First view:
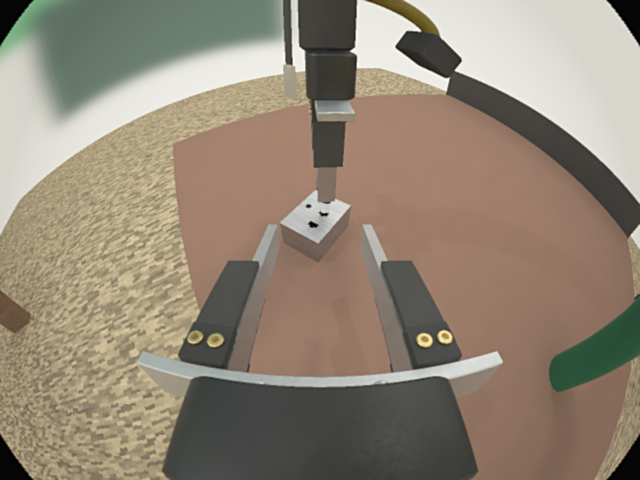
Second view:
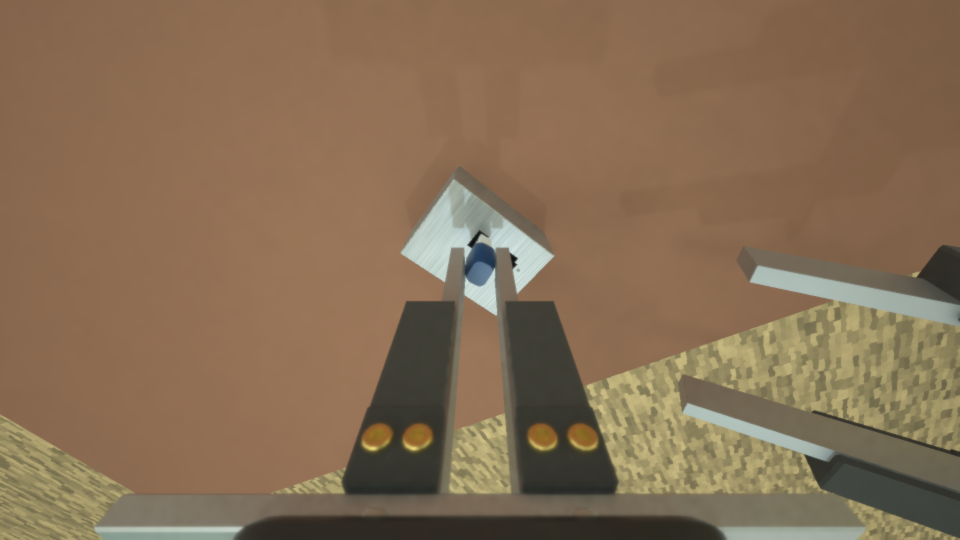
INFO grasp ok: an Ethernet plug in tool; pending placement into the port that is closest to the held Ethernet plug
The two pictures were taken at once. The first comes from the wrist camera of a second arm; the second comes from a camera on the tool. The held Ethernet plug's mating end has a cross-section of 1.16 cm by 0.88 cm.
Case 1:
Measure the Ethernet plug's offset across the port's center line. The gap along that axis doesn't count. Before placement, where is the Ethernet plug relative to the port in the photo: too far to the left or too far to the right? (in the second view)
It's too far to the right.

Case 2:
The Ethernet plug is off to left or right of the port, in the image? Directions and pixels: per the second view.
Right

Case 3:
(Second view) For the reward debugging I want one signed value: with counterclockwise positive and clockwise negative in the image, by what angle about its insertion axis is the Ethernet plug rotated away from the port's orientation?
8.4°

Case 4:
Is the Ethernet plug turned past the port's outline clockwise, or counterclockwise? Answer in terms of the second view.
counterclockwise
